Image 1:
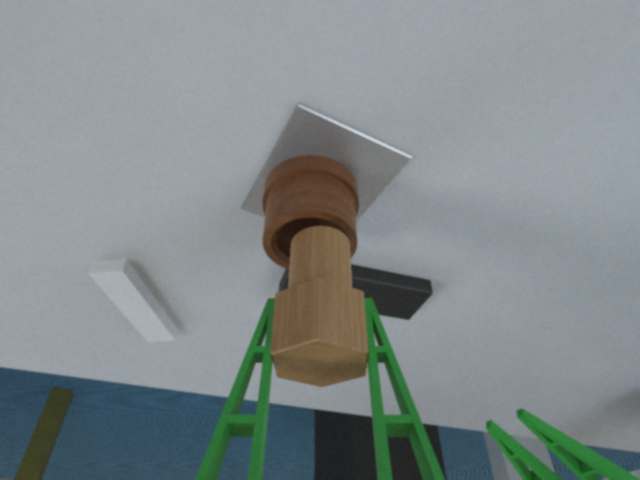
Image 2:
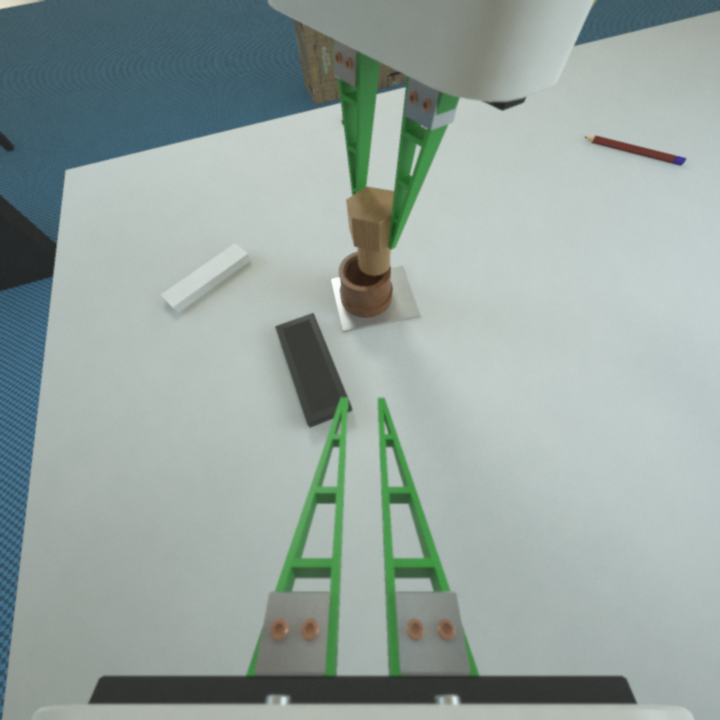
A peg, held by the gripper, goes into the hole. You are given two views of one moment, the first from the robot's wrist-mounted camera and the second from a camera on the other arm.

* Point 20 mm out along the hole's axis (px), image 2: [363, 250]
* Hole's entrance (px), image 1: [310, 244]
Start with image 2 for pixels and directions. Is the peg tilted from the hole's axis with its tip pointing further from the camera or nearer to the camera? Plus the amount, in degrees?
0°
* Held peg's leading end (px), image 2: [374, 263]
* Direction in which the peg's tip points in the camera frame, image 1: [0.00, -0.75, 0.66]
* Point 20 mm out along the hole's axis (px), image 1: [309, 283]
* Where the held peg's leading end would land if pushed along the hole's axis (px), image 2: [374, 268]
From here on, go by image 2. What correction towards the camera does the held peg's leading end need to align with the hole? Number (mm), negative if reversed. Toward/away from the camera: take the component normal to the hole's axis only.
+0.5
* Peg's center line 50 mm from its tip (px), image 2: [373, 205]
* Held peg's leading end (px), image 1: [320, 246]
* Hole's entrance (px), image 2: [364, 269]
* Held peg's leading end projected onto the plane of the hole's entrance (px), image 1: [320, 234]
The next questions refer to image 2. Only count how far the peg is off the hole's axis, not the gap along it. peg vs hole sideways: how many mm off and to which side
7.6 mm, right
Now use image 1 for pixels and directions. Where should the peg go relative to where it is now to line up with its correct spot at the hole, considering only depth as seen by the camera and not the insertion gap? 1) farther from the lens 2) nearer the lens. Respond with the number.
1
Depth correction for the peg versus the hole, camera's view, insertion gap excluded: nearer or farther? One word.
farther
